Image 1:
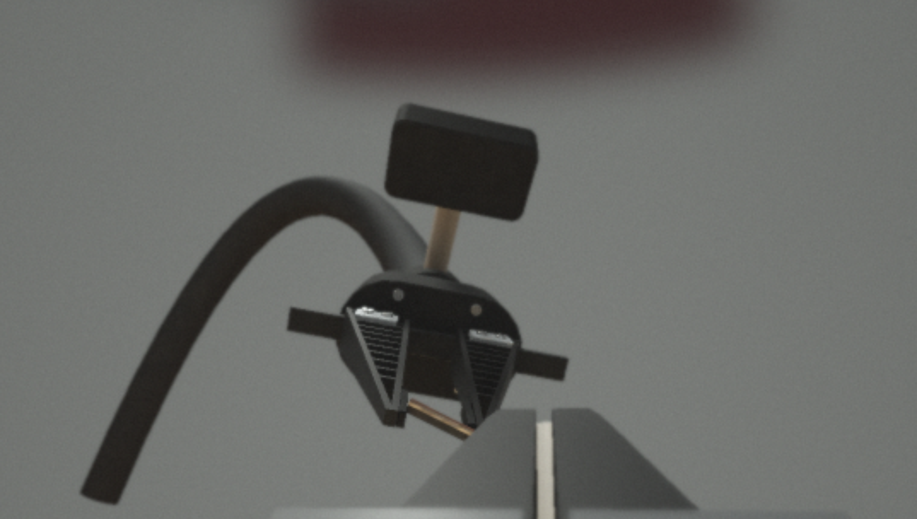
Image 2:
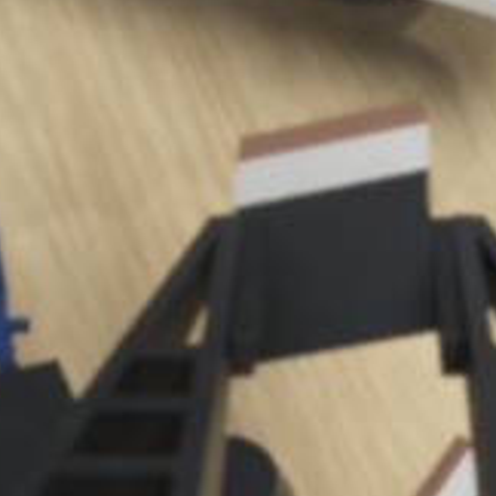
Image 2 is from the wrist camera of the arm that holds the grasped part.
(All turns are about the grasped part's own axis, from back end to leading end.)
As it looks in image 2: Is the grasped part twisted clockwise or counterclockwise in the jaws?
counterclockwise
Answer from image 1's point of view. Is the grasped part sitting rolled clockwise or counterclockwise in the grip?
clockwise
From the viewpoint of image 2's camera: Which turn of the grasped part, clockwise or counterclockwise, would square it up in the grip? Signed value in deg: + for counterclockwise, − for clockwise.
-17
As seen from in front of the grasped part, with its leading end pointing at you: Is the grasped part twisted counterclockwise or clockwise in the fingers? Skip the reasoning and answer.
clockwise
